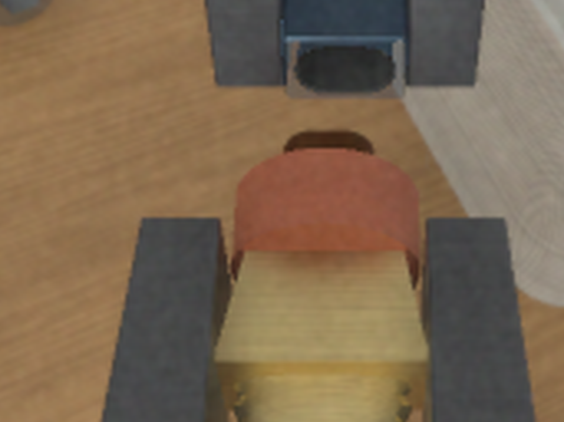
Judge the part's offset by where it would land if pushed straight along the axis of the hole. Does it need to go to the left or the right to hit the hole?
right
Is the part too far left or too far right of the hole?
left
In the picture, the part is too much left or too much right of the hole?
Too much left
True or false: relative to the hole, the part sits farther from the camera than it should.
True
